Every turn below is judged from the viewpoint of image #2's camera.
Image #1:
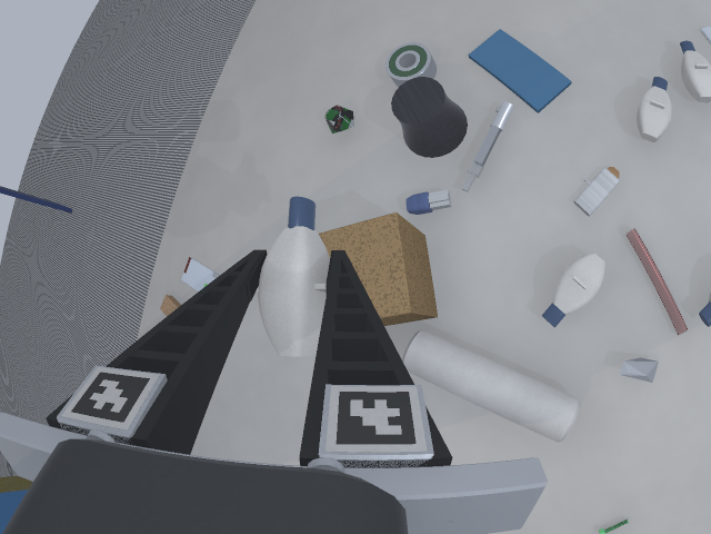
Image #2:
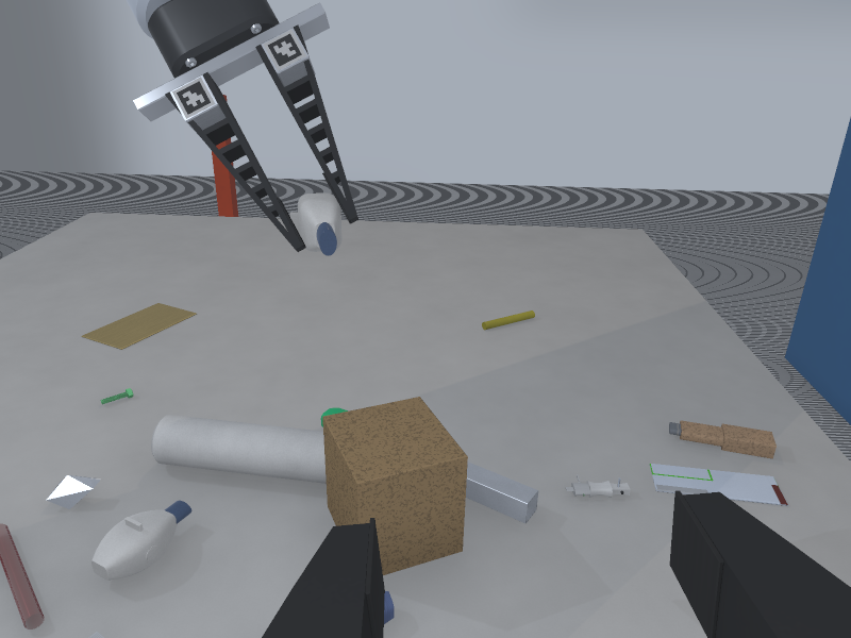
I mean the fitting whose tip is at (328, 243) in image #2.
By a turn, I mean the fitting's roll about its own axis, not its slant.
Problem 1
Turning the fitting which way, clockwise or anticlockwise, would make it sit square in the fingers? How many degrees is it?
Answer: 26° anticlockwise
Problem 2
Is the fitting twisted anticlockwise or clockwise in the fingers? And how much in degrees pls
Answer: 26° clockwise
